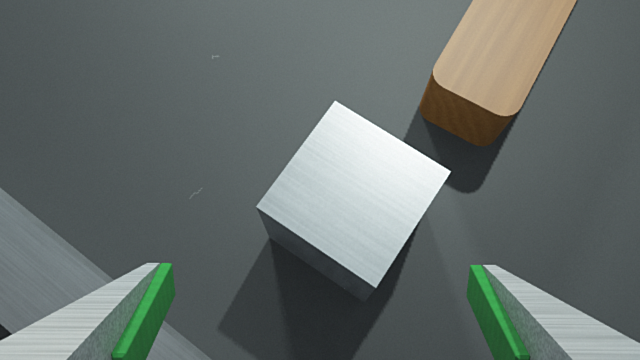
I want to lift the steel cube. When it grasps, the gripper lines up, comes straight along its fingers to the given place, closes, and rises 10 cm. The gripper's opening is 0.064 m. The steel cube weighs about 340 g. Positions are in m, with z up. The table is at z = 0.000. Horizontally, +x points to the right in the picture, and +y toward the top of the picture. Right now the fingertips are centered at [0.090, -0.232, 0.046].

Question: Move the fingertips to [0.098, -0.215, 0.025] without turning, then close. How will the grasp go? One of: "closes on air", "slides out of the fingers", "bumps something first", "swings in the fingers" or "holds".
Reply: holds
